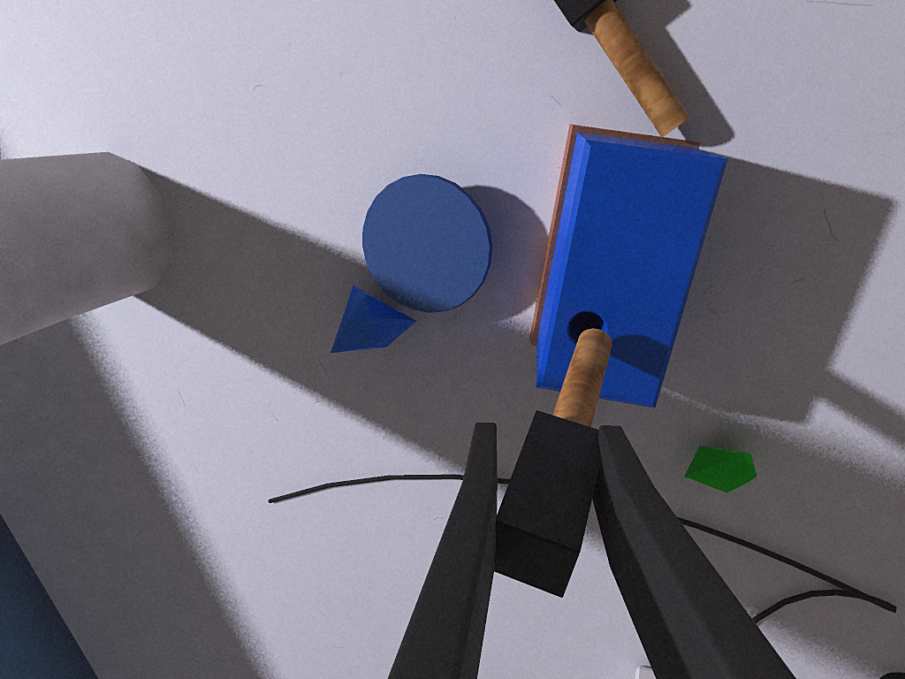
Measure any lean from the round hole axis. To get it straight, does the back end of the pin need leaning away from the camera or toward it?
Toward the camera

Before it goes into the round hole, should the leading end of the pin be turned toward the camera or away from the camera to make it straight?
away

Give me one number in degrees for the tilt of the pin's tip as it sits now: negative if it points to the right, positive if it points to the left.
-16°

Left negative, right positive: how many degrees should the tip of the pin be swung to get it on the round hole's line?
-16°

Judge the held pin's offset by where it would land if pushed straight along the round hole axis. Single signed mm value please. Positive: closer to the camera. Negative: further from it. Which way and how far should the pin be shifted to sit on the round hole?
3

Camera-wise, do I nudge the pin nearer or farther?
nearer

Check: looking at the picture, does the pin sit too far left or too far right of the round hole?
Too far right

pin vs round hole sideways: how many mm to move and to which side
2 mm, left
